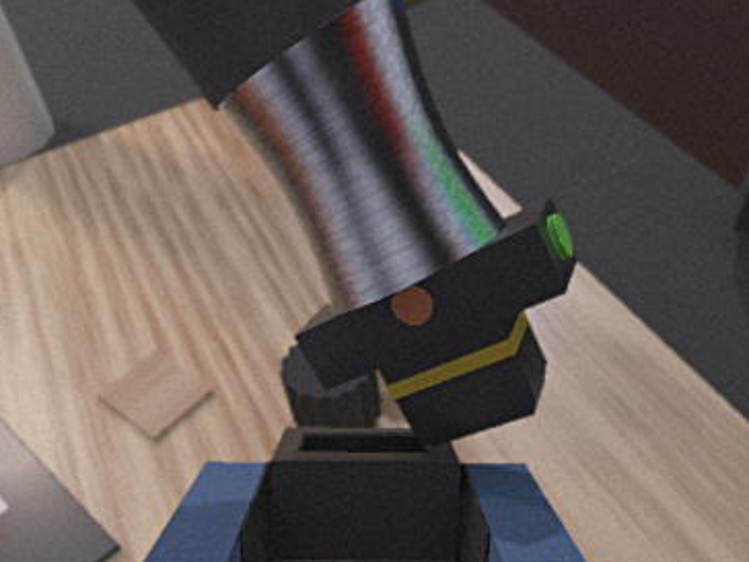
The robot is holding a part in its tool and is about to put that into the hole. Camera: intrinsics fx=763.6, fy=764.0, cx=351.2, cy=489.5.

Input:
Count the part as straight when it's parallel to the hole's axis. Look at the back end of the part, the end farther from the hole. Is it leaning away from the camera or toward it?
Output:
Toward it
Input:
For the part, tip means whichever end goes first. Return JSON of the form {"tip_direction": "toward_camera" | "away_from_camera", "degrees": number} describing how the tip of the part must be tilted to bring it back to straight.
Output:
{"tip_direction": "toward_camera", "degrees": 10}
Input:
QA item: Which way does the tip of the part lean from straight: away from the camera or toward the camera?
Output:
The tip leans 10° away from the camera.
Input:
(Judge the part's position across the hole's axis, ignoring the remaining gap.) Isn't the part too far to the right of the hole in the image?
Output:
Yes
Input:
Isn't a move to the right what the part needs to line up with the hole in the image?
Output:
No
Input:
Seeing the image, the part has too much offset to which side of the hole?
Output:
The right
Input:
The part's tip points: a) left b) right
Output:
b
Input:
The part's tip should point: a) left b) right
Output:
a
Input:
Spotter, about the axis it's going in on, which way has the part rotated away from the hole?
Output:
Clockwise
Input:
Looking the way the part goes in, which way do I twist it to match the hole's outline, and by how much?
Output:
Counterclockwise, 23°
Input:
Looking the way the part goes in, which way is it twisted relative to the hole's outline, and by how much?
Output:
Clockwise, 23°
